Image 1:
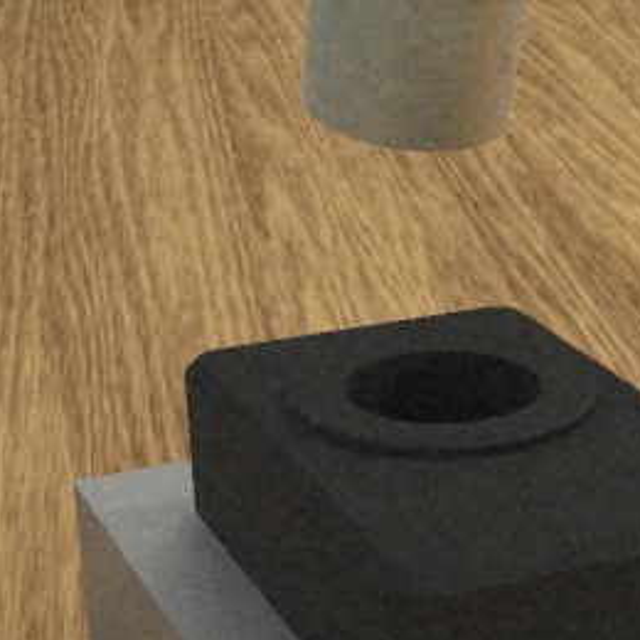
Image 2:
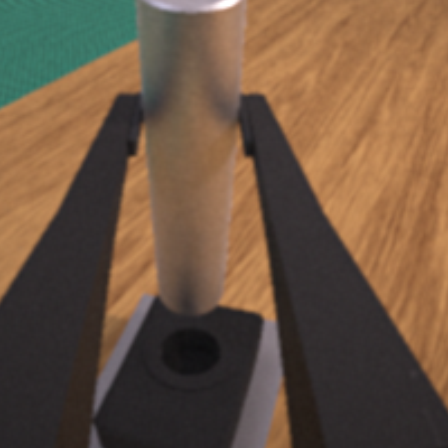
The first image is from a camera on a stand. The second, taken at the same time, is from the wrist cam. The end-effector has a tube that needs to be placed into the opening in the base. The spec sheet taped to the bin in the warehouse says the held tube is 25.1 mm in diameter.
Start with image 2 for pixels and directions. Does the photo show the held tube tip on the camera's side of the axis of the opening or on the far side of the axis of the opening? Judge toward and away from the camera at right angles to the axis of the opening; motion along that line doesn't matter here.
Far side
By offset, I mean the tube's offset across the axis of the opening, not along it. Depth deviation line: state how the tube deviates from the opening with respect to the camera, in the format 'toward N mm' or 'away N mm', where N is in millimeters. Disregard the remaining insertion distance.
away 6.9 mm
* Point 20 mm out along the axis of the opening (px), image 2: (190, 322)
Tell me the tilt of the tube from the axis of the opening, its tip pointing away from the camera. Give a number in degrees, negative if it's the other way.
11.8
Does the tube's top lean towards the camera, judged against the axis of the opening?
Yes
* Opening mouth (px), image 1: (442, 385)
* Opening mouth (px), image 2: (190, 351)
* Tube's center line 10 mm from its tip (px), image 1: (414, 26)
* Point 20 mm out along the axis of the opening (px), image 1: (441, 230)
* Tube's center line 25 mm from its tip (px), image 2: (191, 251)
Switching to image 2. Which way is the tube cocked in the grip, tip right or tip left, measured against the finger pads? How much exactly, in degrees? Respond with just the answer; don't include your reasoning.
0.2° right
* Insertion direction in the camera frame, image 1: [0.01, 0.87, 0.49]
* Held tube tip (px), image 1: (405, 107)
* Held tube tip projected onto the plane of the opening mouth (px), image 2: (190, 338)
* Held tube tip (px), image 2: (191, 287)
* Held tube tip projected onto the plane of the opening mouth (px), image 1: (409, 370)
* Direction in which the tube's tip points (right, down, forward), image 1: [-0.12, 0.78, 0.62]
